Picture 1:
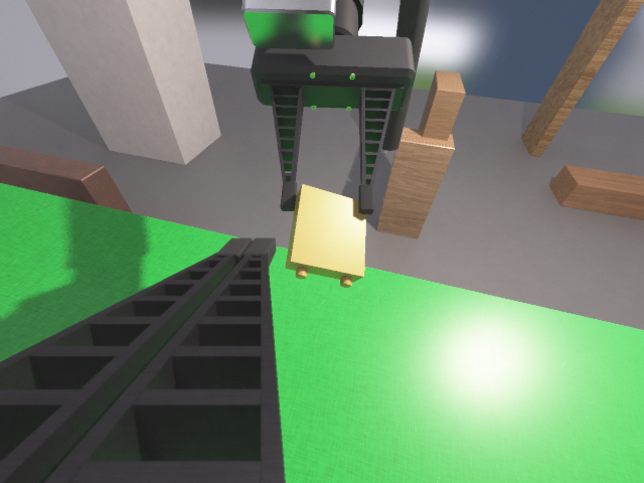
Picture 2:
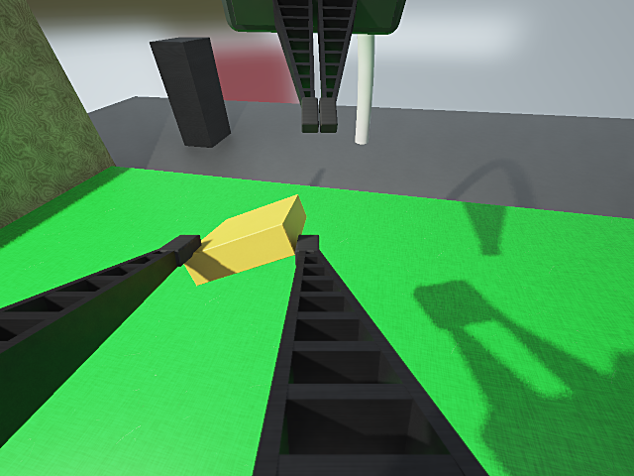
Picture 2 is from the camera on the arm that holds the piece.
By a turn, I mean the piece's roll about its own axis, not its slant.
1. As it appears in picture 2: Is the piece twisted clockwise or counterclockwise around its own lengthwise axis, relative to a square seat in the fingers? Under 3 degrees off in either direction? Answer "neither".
counterclockwise
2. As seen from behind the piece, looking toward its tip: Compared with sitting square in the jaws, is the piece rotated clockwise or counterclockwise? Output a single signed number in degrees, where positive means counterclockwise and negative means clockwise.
20
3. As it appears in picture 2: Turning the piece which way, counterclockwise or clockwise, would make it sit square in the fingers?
clockwise
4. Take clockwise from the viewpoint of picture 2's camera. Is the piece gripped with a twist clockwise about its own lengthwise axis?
no
